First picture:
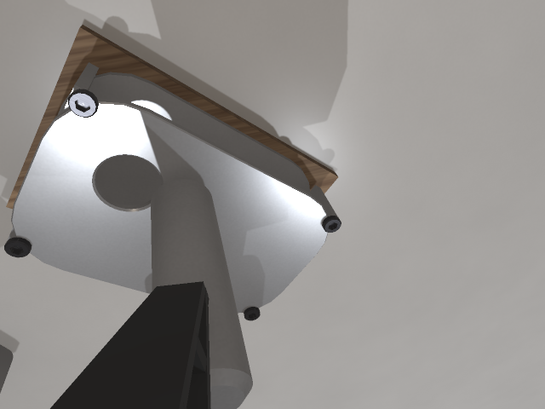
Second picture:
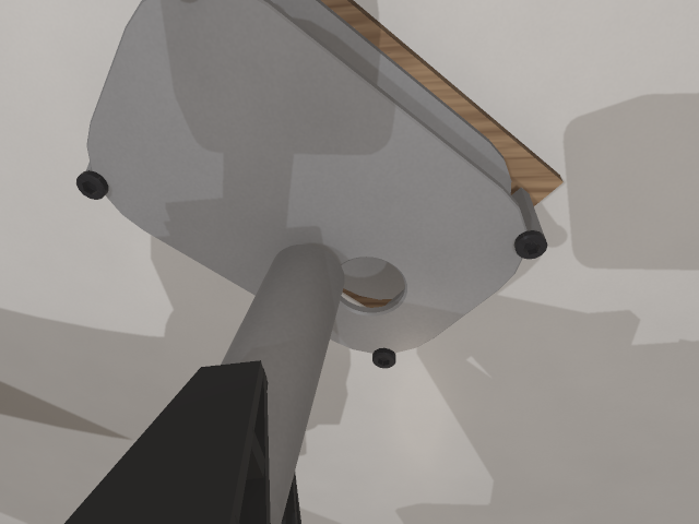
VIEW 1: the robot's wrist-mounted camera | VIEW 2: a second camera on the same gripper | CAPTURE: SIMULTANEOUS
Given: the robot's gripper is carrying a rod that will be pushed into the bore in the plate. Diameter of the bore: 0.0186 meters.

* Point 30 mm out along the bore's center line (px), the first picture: (117, 253)

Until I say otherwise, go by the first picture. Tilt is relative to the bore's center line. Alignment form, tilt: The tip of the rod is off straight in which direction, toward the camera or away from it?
The tip is off straight by 3° toward the camera.

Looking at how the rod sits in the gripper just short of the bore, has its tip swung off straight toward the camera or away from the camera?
Its tip has swung 3° toward the camera.
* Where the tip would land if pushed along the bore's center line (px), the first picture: (181, 195)
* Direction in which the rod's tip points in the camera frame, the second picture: [0.16, -0.56, 0.81]
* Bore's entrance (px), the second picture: (368, 287)
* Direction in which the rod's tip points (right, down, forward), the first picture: [-0.24, -0.63, 0.74]
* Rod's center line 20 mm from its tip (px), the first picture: (187, 246)
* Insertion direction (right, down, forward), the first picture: [-0.21, -0.58, 0.79]

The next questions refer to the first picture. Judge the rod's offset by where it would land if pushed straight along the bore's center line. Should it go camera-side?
Yes.

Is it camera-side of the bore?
No.

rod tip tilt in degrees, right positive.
-3

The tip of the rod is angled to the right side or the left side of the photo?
It is angled to the left side.
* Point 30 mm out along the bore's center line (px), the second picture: (356, 383)
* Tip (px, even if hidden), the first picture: (181, 199)
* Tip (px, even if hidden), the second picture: (309, 271)
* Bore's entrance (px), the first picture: (128, 184)
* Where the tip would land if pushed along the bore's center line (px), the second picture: (311, 265)
